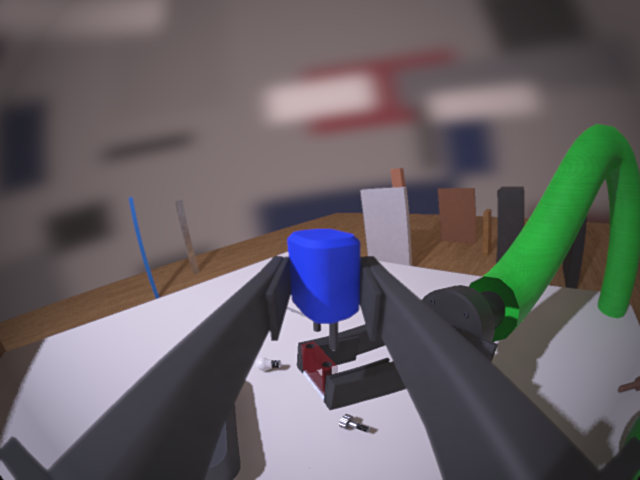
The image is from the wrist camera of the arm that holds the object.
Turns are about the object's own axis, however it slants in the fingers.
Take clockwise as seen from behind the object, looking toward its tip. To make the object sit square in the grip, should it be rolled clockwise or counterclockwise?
clockwise
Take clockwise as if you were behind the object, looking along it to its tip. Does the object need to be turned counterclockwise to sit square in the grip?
no
